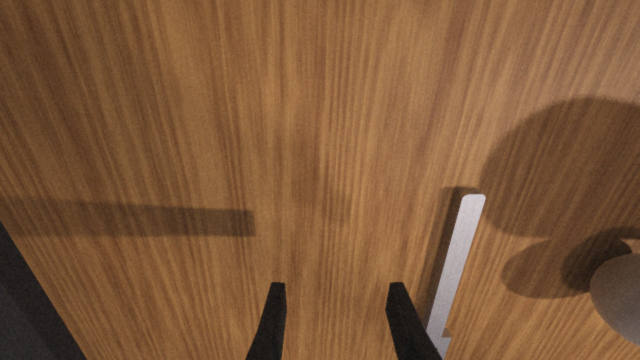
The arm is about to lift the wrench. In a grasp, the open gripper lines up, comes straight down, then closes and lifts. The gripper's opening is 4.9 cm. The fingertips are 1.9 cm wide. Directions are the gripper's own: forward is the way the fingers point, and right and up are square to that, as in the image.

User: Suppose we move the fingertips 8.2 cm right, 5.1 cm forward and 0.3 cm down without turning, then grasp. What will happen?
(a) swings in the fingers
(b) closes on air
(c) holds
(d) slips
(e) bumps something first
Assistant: c

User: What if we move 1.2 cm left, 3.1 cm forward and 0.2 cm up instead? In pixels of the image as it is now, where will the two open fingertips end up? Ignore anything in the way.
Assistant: (270, 249) and (354, 249)

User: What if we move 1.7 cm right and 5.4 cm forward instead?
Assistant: (319, 228) and (393, 228)

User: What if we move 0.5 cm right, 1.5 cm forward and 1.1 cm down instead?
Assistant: (298, 287) and (387, 287)

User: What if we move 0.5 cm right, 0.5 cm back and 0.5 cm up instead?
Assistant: (294, 297) and (400, 297)

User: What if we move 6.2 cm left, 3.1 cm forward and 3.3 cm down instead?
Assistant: (196, 292) and (272, 292)

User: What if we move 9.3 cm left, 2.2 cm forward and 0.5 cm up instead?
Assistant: (118, 255) and (209, 255)

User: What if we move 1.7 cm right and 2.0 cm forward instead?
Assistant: (320, 265) and (409, 265)
